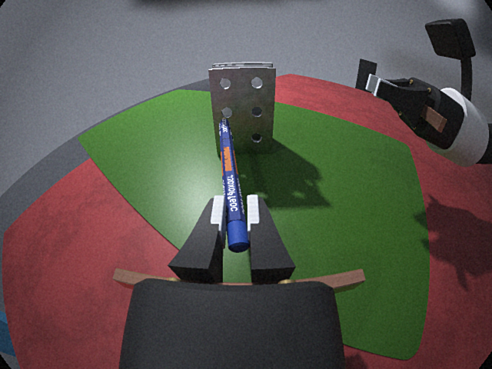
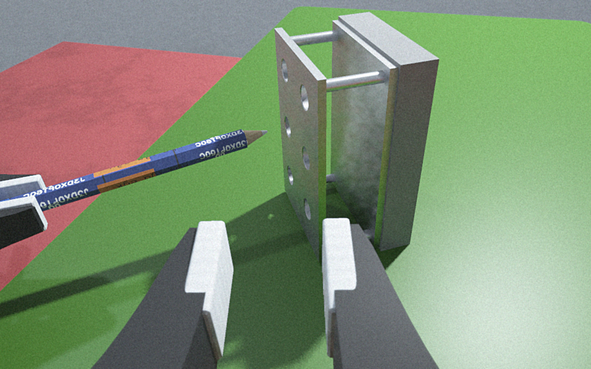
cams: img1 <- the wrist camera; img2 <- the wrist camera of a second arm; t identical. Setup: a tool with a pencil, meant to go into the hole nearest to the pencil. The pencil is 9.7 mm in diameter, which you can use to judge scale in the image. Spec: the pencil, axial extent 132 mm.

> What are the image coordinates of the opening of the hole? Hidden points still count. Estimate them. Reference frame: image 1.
(226, 112)

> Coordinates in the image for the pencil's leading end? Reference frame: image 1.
(223, 117)

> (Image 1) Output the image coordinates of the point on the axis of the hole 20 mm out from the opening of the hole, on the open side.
(224, 119)

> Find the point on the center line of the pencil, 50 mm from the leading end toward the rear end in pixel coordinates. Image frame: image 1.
(226, 145)

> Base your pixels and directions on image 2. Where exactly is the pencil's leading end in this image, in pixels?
(267, 131)

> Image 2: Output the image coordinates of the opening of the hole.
(287, 126)

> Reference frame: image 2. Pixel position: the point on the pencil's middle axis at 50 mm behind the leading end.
(170, 161)

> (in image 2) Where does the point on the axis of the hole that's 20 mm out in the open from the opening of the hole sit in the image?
(248, 134)

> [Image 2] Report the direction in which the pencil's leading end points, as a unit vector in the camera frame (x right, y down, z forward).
[0.91, -0.32, 0.28]

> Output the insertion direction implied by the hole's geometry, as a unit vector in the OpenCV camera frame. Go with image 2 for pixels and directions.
[0.96, -0.20, 0.21]

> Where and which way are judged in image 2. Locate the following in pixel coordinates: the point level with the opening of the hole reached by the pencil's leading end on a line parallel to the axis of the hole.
(286, 127)

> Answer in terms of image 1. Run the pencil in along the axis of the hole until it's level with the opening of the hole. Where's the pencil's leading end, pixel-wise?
(224, 114)

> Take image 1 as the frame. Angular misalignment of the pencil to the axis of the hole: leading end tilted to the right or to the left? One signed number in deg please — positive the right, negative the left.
-8.2

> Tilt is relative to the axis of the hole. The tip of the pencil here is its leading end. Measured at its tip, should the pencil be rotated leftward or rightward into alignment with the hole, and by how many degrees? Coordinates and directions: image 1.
Rightward, 8.2°

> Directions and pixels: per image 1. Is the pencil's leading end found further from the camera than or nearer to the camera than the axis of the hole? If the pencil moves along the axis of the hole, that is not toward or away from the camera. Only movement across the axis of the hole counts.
further

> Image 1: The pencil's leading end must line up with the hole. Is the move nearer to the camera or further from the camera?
nearer

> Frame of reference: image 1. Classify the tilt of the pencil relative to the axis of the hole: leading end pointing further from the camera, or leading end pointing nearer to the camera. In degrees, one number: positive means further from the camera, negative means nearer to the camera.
-0.5

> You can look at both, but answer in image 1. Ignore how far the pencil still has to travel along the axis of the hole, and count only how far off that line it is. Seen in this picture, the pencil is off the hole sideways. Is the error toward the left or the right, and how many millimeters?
Toward the left, 2 mm

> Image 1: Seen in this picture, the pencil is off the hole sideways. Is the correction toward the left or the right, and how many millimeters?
Toward the right, 2 mm

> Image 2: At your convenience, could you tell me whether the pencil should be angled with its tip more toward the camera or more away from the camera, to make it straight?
Toward
